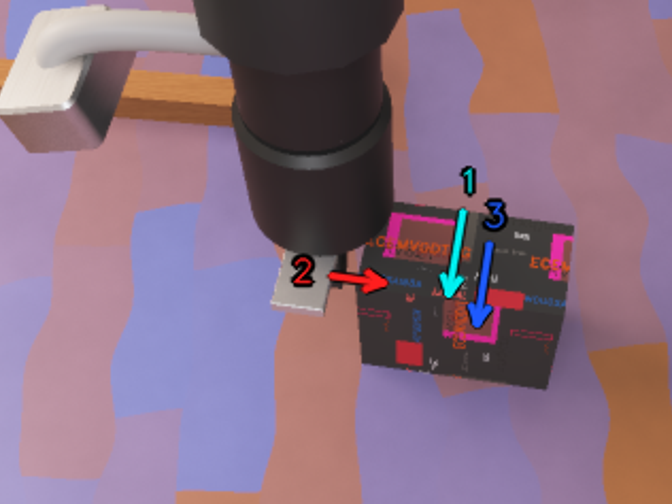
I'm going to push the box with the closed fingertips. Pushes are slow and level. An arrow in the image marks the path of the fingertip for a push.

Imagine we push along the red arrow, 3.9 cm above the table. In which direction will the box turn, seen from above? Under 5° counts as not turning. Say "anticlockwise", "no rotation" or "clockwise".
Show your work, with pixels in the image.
The push goes from (331, 275) to (383, 283).
In the image, it goes mostly right.
The center of mass is at (463, 297).
The push's line passes through the center of mass.
Pushing right, through the center of mass, slides it with almost no turn.
Answer: no rotation
